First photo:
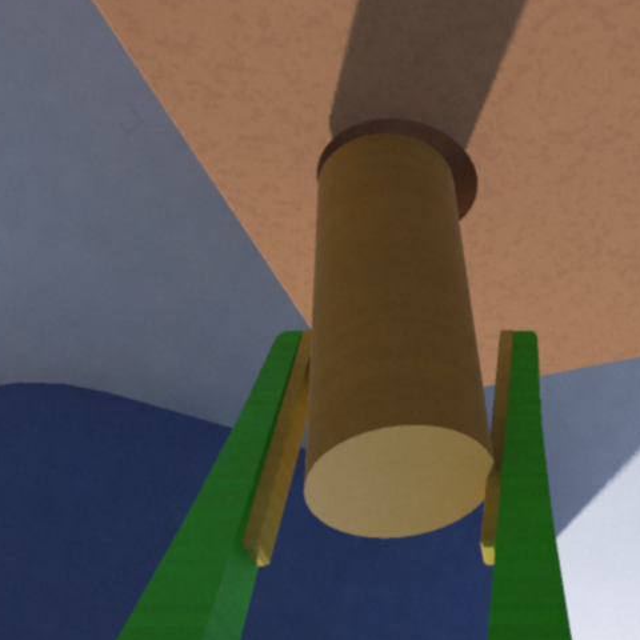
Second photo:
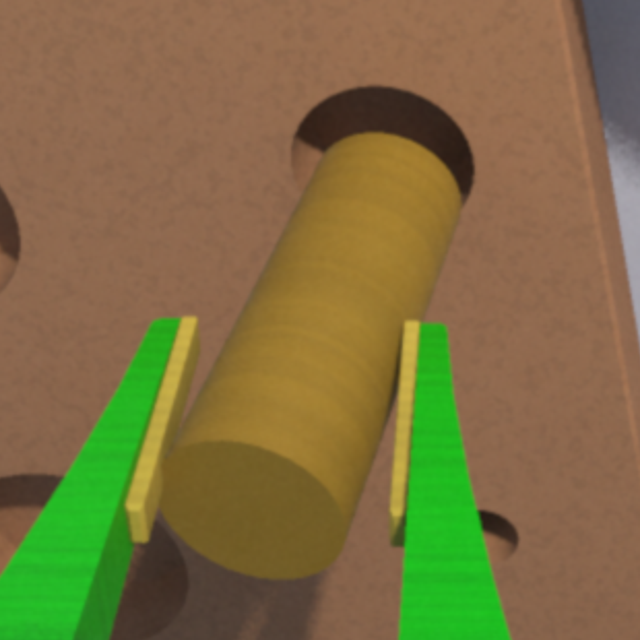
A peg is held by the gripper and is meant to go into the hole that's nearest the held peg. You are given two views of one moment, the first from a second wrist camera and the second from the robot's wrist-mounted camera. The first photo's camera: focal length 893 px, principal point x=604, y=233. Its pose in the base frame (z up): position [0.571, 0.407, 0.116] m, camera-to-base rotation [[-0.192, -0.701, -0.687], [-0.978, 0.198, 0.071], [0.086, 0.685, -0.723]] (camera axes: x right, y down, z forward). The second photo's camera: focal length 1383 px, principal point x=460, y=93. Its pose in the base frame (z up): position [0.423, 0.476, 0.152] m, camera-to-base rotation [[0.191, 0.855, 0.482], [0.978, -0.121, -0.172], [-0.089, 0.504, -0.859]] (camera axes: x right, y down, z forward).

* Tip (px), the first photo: x=386, y=188
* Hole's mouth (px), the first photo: x=398, y=182
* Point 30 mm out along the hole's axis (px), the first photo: x=375, y=365
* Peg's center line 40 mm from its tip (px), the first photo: x=400, y=447
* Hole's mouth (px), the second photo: x=382, y=166
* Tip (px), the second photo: x=386, y=196
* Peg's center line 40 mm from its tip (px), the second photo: x=265, y=475
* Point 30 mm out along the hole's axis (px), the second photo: x=337, y=345
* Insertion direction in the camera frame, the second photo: [0.09, -0.50, 0.86]
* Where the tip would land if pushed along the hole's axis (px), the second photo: x=390, y=179
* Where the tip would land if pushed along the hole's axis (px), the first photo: x=389, y=172

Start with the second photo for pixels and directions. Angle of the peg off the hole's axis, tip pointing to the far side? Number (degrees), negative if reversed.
-4

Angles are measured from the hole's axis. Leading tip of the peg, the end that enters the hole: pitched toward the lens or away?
Toward the lens

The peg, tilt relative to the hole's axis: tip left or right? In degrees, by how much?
Right, 7°

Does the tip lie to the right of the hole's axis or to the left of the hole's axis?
Right

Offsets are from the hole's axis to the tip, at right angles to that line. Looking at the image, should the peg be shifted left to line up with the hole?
Yes

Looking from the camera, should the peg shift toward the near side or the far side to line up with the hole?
Near side

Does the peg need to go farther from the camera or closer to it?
Closer to the camera, by 1.5 mm.

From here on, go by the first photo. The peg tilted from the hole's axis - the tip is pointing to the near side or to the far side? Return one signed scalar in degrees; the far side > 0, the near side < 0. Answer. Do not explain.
4

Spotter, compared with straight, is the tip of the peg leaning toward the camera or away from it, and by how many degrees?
Away from the camera, 4°
